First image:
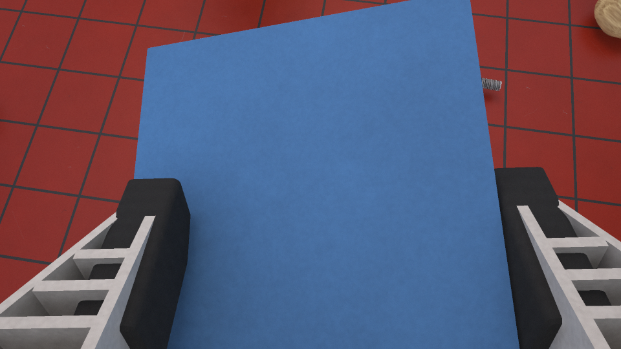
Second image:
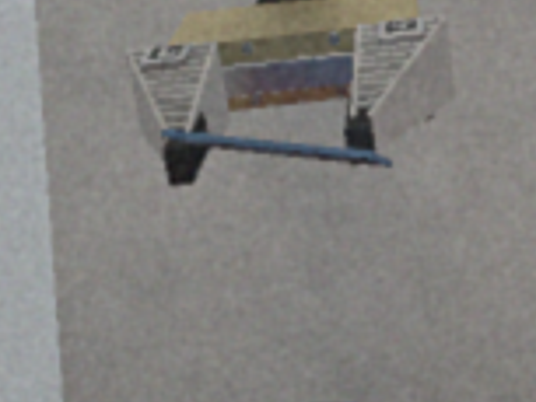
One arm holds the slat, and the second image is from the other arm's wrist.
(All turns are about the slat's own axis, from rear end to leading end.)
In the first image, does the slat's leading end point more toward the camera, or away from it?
Away
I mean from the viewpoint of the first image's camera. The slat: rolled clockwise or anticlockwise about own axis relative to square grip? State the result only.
Anticlockwise
